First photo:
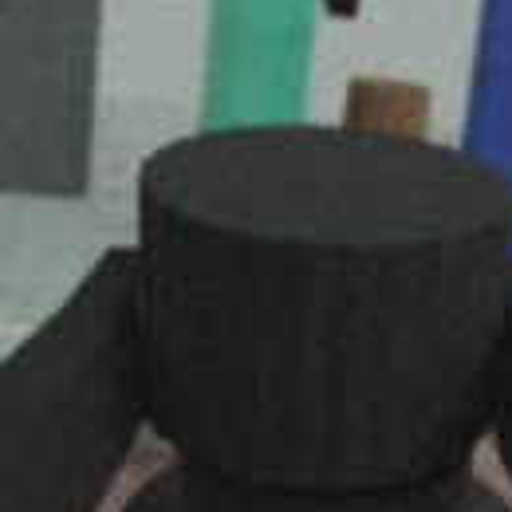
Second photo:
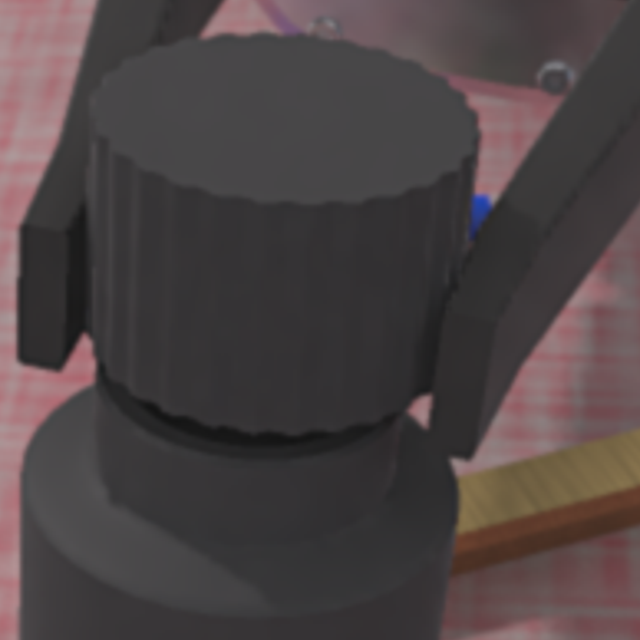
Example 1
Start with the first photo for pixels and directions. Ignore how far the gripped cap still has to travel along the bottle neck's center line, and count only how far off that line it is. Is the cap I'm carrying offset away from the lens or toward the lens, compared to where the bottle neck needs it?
It's offset toward the lens.
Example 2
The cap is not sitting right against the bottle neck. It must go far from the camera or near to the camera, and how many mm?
Far from the camera, by 1.6 mm.
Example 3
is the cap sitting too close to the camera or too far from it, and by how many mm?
too close to the camera, 1.6 mm
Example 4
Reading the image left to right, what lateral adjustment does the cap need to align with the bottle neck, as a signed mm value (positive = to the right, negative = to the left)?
+1.6 mm
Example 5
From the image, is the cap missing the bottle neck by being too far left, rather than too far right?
Yes
